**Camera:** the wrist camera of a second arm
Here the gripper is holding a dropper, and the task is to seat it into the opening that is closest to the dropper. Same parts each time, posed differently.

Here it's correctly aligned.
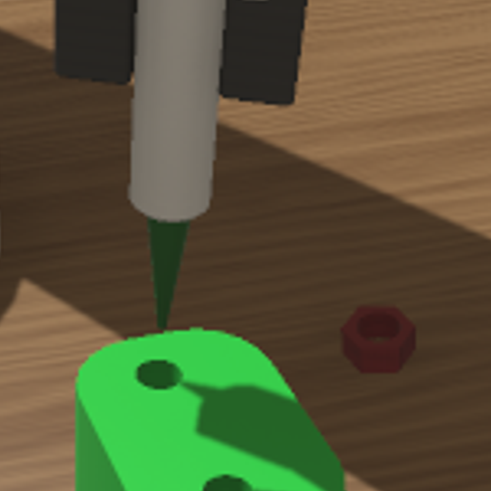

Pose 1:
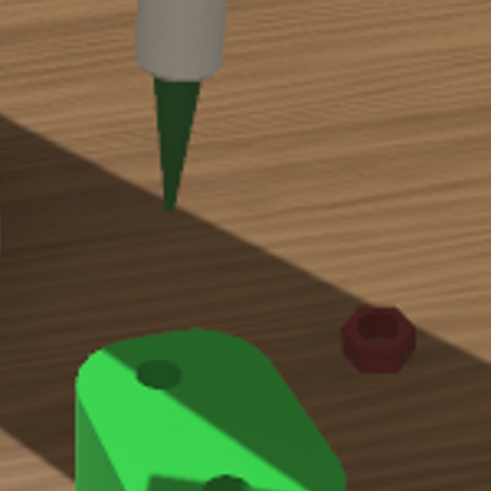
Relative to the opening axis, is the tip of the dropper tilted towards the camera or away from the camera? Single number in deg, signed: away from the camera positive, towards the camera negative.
0

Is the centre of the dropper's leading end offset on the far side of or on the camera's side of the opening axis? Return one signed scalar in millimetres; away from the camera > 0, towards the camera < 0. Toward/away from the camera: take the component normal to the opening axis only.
0.2

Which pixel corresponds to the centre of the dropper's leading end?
(169, 209)

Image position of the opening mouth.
(159, 374)

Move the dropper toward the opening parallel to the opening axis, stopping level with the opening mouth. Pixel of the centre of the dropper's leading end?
(159, 373)

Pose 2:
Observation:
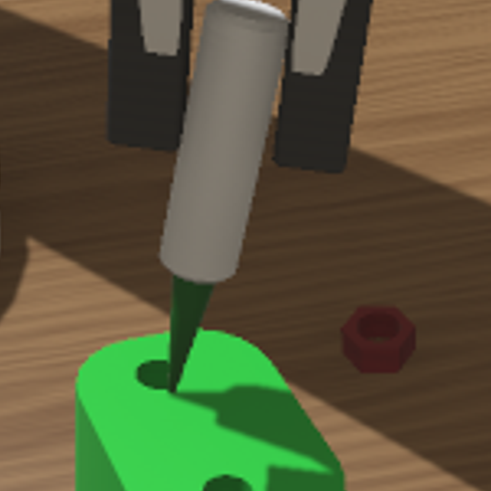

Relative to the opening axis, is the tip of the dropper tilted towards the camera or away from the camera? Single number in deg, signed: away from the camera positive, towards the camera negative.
-6

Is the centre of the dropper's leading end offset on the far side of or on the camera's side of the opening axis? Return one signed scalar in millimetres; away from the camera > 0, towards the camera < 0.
-4.2

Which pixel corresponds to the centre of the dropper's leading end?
(171, 390)

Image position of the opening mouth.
(159, 374)

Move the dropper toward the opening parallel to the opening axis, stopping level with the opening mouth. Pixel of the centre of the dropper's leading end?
(171, 393)

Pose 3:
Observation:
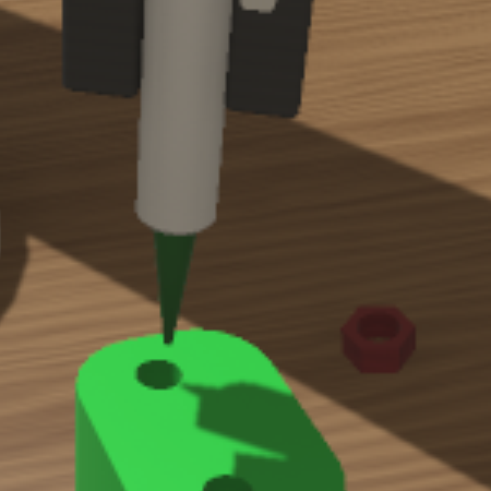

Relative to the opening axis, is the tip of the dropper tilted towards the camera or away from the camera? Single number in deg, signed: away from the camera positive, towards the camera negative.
-3

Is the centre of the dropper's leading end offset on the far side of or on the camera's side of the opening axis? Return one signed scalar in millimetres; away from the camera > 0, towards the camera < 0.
-1.0

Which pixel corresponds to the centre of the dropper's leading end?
(168, 342)

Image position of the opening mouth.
(159, 374)

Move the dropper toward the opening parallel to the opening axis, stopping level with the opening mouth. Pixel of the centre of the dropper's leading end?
(165, 378)

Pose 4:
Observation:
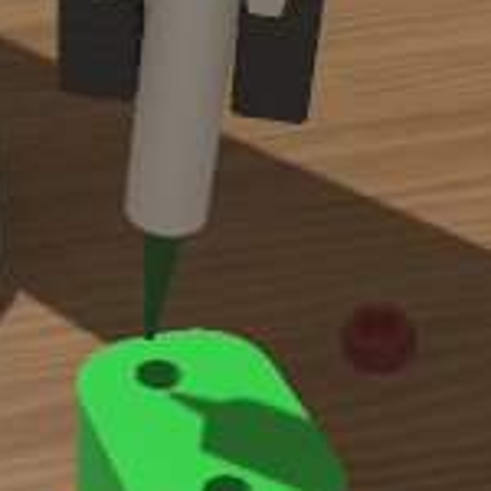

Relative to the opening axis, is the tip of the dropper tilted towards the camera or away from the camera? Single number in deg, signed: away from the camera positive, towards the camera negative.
2

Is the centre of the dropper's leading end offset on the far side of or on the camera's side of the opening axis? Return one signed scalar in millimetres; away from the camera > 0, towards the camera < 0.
-2.6

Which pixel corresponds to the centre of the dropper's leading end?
(148, 338)

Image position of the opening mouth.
(159, 374)

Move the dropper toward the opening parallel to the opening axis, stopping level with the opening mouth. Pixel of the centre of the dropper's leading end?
(146, 384)
